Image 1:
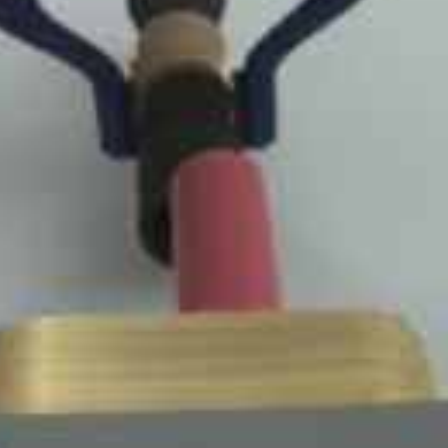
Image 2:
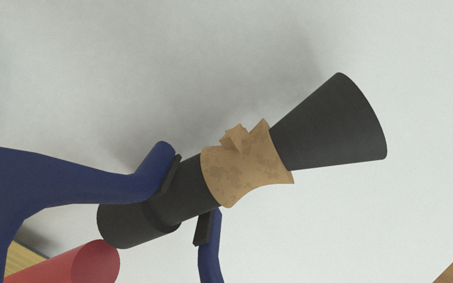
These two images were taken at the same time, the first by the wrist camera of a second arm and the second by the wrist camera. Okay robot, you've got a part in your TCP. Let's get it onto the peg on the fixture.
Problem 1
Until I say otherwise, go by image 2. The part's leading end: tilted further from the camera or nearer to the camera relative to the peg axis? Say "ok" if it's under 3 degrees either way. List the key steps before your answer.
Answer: If it were straight, the part would be seen about 42° from end-on
It's seen about 42° from end-on
Its tail end leans 42 - 42 = 0°
Final answer: ok
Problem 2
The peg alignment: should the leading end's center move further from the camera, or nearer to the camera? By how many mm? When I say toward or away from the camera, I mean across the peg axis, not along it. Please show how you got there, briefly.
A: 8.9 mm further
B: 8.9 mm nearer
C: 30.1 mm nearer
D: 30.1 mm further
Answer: Image 2: leading end at [124, 217], peg at [98, 266]
Image 1: leading end at [196, 230], peg at [218, 188]
Let g be the gap along the axis, d the offset away from image 2's camera, and s the offset downward in image 2
s ≈ -12.1 mm
In image 2 it looks 9.6 mm out along the axis: 0.58 g + 0.81 d + 0.09 s = 9.6
In image 1 it looks -7.4 mm out along the axis: 0.63 g - 0.64 d + 0.45 s = -7.4
Solving: g = 6.0 mm, d = 8.9 mm
Final answer: B
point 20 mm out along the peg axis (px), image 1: [211, 121]
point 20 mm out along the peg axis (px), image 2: [143, 250]
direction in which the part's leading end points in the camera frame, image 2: [-0.86, 0.42, 0.30]
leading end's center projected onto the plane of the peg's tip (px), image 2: [112, 222]
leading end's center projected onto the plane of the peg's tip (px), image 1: [198, 251]
